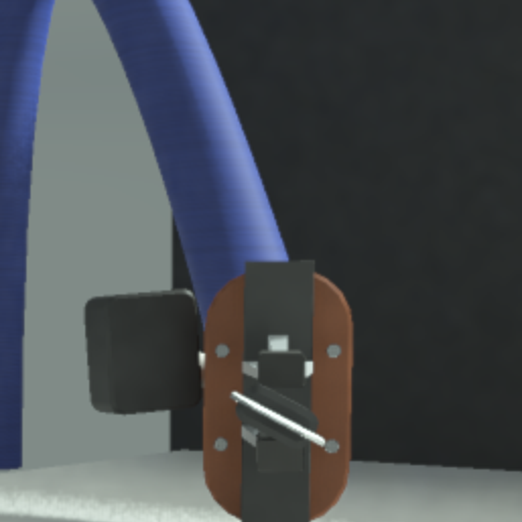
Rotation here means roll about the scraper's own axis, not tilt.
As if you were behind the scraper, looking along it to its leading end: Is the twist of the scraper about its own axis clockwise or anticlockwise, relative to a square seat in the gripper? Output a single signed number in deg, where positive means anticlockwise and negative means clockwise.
28

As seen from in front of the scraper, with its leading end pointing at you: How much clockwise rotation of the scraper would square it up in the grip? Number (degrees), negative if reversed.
-28

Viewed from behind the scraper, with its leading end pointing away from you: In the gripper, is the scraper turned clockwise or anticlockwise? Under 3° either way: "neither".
Anticlockwise

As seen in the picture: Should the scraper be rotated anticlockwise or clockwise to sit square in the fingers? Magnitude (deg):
28° anticlockwise
